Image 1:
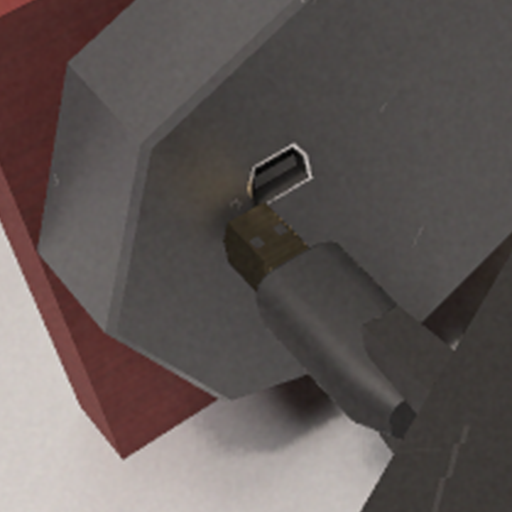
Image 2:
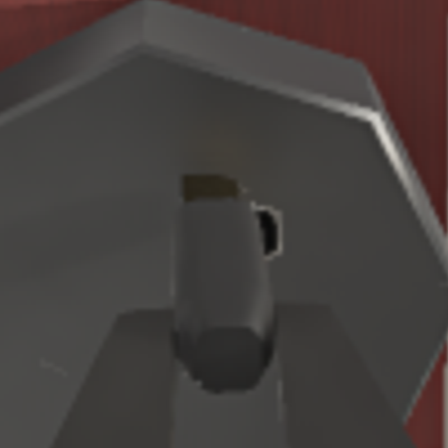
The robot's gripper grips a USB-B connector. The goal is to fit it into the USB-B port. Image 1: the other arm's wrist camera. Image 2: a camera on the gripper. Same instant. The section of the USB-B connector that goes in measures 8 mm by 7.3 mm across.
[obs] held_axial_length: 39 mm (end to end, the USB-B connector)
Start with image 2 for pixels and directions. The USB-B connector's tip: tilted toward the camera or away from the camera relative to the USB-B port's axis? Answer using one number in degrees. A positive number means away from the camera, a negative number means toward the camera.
0

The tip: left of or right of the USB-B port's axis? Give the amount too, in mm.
Left, 5.0 mm

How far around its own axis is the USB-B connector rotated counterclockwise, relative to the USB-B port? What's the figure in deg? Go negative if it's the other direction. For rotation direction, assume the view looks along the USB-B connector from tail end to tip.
-2

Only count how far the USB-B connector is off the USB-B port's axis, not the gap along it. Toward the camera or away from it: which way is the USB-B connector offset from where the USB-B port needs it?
Toward

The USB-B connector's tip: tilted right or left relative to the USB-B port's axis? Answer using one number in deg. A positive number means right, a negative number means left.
-2

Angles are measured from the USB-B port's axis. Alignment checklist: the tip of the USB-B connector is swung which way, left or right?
left

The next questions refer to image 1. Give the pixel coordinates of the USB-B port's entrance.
(278, 175)

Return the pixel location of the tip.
(249, 229)

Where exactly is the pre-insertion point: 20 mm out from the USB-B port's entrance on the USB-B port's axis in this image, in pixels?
(364, 266)

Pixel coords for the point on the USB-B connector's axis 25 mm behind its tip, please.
(356, 342)

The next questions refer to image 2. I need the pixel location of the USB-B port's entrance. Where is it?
(249, 234)

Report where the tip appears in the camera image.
(210, 200)

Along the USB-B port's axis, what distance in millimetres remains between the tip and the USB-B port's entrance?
1.6 mm

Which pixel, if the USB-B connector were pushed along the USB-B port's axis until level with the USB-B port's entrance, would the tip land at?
(210, 195)

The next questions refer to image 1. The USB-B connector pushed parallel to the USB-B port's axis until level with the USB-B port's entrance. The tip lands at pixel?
(242, 221)
